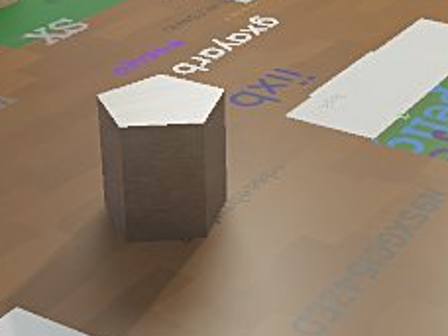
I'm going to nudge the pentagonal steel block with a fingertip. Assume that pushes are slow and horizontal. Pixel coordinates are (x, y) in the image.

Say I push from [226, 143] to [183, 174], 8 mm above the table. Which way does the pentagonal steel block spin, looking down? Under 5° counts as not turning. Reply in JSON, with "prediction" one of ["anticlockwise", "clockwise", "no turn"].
{"prediction": "no turn"}
